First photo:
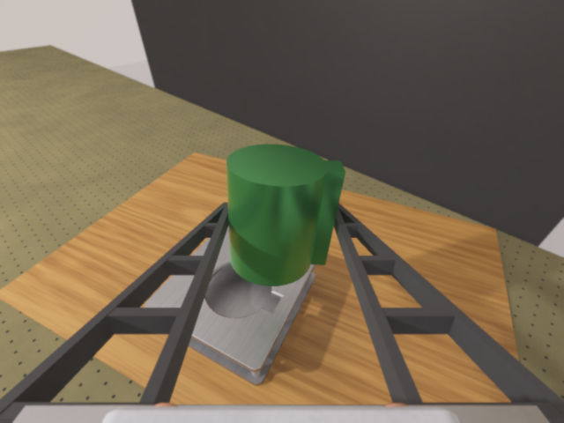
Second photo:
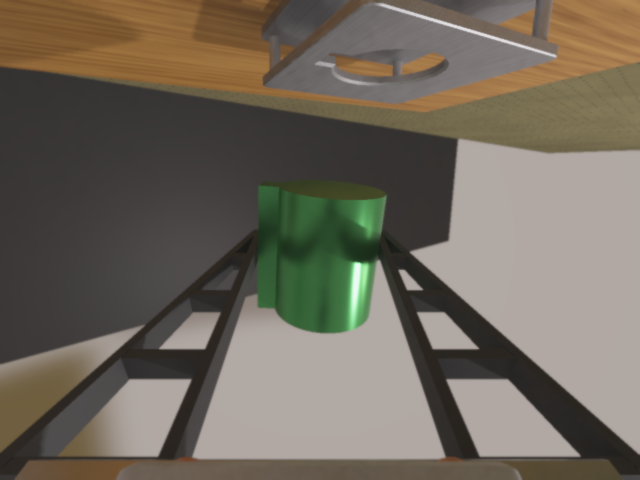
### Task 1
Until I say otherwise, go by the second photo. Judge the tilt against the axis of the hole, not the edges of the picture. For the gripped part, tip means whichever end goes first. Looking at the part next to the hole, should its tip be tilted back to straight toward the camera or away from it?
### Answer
Its tip should be tilted back away from the camera.
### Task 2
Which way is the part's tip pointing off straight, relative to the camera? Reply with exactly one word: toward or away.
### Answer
toward
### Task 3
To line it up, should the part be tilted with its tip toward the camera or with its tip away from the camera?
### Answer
Tilt it 6° with its tip away from the camera.
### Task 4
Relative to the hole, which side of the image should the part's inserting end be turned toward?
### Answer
Left
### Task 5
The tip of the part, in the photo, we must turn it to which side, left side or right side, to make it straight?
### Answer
left
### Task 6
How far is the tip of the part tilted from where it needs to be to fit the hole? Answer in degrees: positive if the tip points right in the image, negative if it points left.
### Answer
+5°
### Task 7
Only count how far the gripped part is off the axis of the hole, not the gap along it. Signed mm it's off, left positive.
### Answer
20.2 mm
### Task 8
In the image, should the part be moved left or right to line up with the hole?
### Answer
Right
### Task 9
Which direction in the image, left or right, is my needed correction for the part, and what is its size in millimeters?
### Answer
Right, 20.2 mm
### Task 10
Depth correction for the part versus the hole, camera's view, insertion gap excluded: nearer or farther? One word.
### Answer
farther
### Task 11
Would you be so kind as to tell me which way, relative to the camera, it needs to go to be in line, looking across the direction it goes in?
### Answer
Away from the camera
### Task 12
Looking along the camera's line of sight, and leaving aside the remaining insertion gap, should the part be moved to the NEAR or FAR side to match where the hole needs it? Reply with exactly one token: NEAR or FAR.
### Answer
FAR
